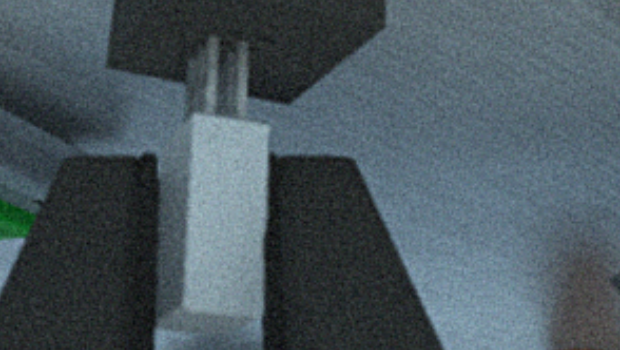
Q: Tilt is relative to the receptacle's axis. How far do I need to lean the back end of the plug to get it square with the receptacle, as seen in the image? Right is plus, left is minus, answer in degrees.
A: -2.1°

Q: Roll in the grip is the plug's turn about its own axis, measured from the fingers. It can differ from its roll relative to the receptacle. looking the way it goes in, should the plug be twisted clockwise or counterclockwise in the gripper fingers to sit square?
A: counterclockwise

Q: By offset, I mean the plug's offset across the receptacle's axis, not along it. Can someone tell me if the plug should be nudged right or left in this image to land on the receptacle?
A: It should be nudged right.
